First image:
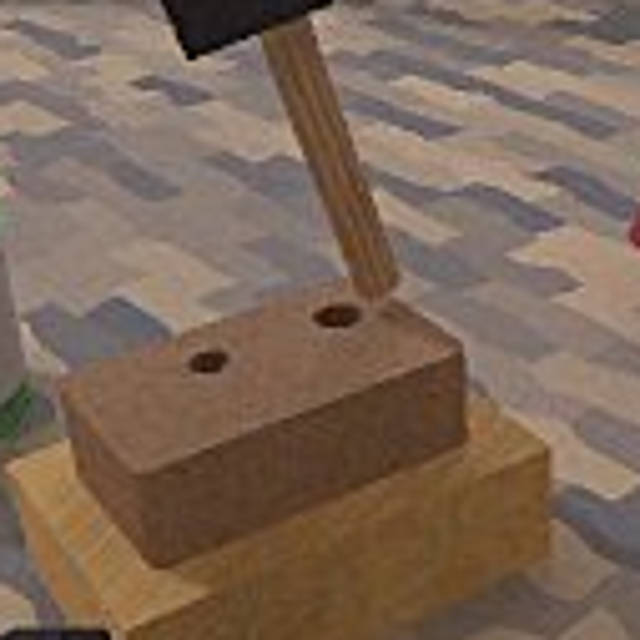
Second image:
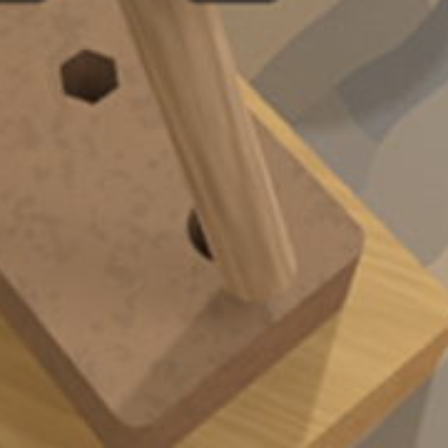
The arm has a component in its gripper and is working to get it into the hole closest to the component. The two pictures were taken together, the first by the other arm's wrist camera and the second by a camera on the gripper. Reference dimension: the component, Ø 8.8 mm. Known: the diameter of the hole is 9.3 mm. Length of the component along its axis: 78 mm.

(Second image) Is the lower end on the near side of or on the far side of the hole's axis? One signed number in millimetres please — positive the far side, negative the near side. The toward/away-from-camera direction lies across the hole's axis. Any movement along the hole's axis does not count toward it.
-6
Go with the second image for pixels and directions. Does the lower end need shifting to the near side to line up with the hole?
no
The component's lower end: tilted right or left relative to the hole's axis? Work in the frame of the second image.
right
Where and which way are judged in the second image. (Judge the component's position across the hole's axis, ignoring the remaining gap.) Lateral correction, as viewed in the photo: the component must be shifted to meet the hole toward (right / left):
Left
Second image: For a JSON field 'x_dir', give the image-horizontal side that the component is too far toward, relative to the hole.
right
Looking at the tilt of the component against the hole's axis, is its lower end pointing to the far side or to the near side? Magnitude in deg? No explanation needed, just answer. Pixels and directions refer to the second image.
near side, 8°
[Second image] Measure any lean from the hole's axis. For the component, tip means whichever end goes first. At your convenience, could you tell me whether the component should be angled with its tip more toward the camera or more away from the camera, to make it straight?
Away
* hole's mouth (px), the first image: (338, 316)
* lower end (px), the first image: (377, 282)
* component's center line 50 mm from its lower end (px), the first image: (294, 56)
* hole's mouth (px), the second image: (225, 227)
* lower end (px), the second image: (257, 268)
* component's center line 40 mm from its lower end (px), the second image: (183, 52)
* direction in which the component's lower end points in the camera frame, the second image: [0.28, 0.69, 0.66]
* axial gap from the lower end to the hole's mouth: 5 mm
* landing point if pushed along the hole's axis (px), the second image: (254, 285)
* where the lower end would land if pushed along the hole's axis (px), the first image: (379, 308)
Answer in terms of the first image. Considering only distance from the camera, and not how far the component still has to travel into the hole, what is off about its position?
It is too far from the camera
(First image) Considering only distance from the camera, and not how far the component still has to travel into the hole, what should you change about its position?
Move it closer to the camera
